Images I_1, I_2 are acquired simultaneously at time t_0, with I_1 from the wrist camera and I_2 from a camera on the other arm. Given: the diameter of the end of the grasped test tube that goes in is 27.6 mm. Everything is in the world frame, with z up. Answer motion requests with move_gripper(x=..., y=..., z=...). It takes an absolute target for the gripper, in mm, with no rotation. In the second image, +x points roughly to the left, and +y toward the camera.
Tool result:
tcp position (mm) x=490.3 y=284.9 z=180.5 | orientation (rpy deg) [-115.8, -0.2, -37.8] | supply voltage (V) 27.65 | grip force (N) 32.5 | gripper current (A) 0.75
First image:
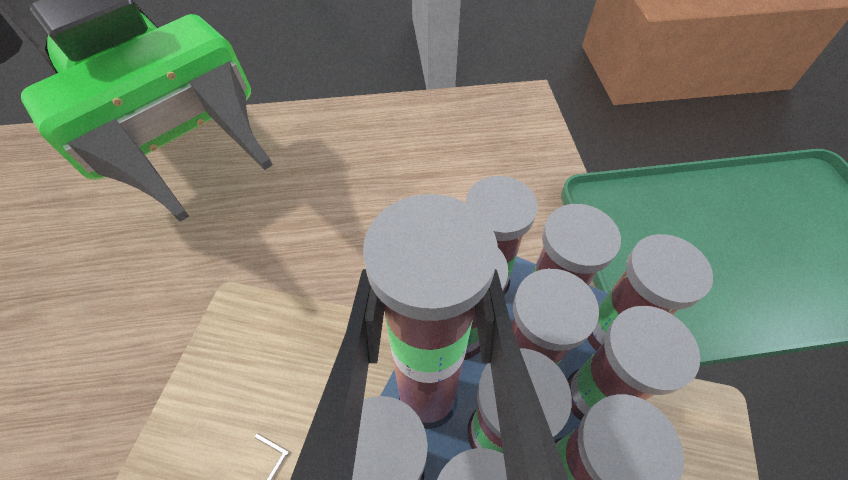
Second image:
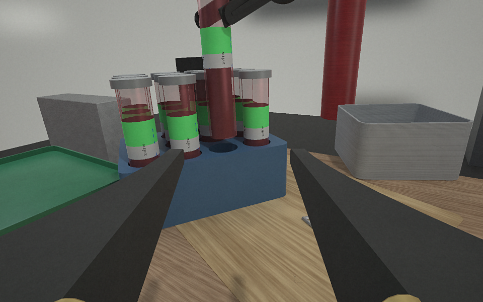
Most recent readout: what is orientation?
[-115.8, -0.2, -37.8]
